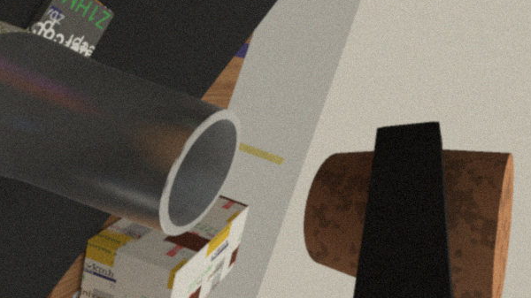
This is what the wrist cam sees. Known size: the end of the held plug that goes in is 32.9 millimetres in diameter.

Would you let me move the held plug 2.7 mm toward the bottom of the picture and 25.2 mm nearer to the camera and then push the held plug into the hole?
Not yet. That move goes the wrong way. Swing the held plug's back end 10° toward the bottom of the picture and 18° further from the camera, pivoting on its leading end. Shift the held plug 2.7 mm toward the bottom of the picture and 25.2 mm further from the camera. Then guide it straight in.
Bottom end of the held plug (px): [332, 207]
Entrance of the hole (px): [205, 172]
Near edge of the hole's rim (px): [181, 163]
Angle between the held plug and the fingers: 74°
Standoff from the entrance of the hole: 42.4 mm
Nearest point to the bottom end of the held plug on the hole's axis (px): [339, 221]
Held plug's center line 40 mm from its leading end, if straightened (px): [487, 264]
